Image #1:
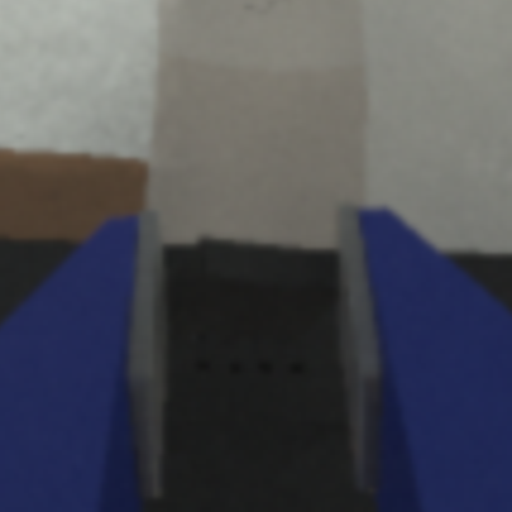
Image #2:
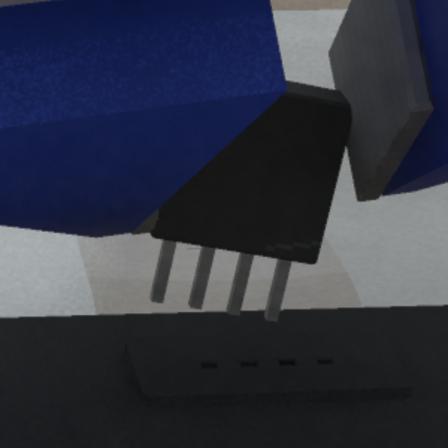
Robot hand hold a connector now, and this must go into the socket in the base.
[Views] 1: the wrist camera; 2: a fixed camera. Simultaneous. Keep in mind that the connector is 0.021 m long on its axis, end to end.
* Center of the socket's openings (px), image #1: (250, 366)
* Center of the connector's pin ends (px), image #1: (212, 339)
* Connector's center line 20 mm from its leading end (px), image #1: (269, 268)
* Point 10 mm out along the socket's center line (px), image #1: (260, 334)
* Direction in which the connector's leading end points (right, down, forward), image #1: [-0.29, 0.50, 0.82]
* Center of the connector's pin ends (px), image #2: (213, 309)
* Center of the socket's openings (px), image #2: (267, 362)
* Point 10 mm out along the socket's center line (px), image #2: (271, 257)
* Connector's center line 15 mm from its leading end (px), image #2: (251, 150)
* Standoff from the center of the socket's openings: 0.46 cm
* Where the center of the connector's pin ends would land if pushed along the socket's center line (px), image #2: (212, 357)
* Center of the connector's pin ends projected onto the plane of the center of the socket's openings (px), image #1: (208, 354)

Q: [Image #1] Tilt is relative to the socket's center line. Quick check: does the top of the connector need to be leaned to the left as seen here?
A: Yes.

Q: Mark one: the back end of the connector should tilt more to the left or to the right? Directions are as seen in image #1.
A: left

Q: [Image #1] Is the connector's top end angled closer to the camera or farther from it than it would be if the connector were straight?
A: It's angled farther from the camera.

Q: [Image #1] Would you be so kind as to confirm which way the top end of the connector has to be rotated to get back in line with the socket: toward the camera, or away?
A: Toward

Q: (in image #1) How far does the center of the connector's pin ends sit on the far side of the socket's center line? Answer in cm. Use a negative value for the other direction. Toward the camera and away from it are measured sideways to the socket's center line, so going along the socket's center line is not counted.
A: 0.01
